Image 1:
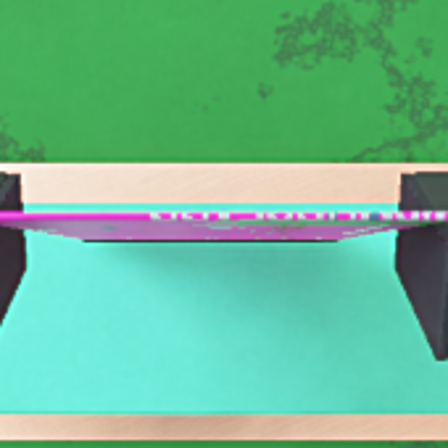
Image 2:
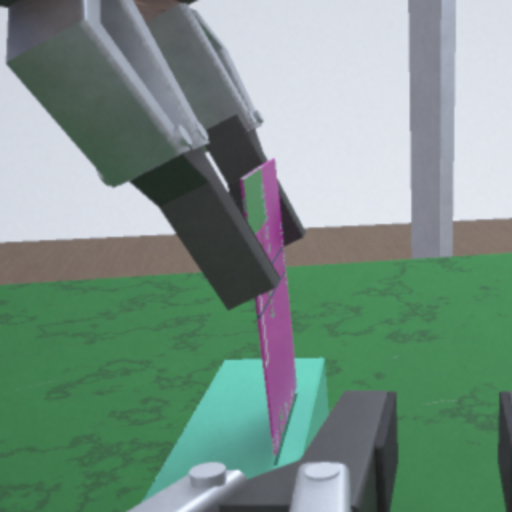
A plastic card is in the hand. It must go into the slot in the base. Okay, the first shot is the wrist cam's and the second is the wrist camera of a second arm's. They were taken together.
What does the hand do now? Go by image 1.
It's lined up and straight, so push it straight in.
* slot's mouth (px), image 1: (210, 238)
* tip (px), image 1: (210, 237)
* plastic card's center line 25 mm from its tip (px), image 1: (210, 233)
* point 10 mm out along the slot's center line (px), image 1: (210, 237)
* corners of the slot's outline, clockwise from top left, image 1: (87, 235), (333, 235), (333, 241), (87, 241)
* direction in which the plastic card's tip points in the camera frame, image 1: [0.00, 0.09, 1.00]
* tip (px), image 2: (286, 417)
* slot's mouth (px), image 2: (286, 425)
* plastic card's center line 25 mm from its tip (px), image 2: (279, 353)
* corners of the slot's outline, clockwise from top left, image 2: (294, 394), (297, 394), (277, 463), (273, 463)
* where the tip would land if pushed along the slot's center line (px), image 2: (287, 425)
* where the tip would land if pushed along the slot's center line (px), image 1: (210, 237)
